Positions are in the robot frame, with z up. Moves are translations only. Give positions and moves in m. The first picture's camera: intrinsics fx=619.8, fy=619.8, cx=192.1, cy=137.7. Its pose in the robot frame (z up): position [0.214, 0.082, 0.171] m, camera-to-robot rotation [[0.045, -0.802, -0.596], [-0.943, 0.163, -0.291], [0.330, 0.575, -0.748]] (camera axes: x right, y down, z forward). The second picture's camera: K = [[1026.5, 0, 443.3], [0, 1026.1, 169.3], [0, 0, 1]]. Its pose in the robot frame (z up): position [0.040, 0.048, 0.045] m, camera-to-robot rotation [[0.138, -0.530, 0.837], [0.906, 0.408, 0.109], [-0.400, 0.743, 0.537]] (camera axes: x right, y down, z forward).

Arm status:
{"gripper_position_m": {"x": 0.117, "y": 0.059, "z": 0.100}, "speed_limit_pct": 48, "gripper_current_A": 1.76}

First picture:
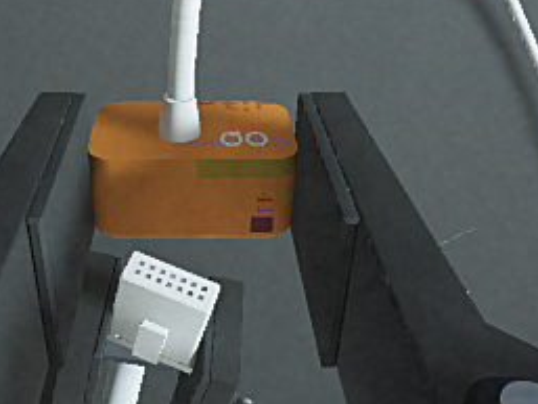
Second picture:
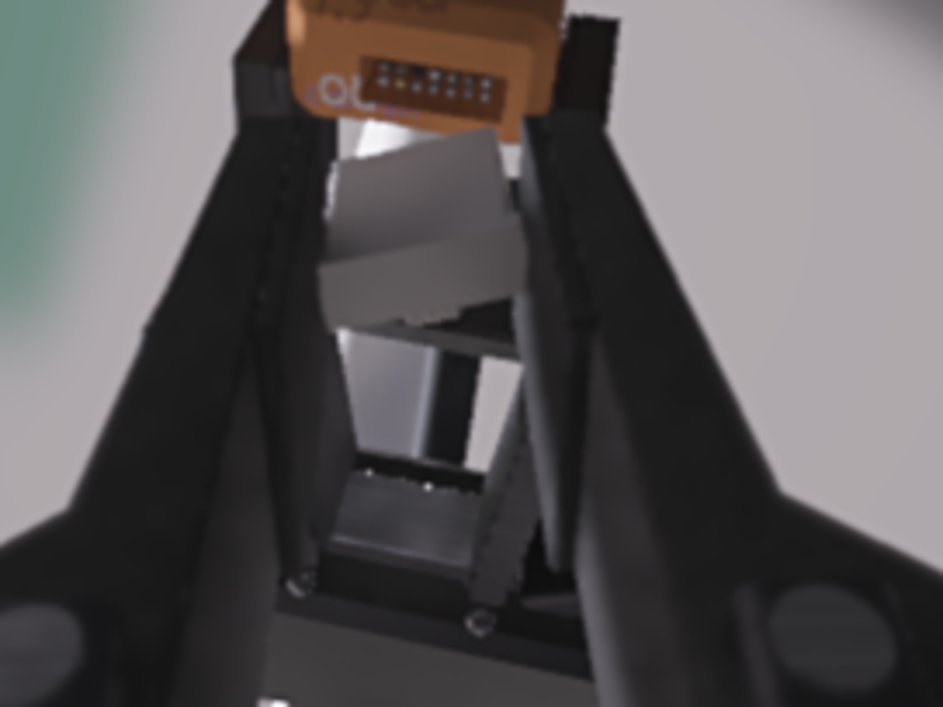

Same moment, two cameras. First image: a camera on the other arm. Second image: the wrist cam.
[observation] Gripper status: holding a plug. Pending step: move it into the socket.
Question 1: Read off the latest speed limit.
48%
